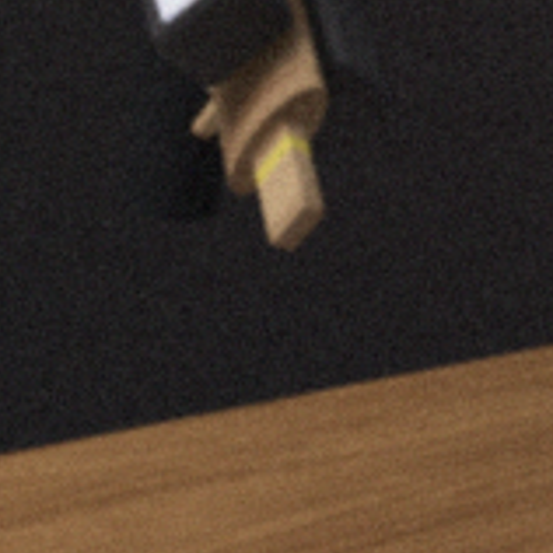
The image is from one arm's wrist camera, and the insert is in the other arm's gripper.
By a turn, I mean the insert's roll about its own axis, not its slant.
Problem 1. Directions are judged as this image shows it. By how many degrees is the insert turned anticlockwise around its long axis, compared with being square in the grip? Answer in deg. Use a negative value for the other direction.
17
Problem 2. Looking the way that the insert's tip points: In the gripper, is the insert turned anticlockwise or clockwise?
Clockwise
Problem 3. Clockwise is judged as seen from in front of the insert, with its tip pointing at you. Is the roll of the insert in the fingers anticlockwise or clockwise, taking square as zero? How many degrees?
17° anticlockwise
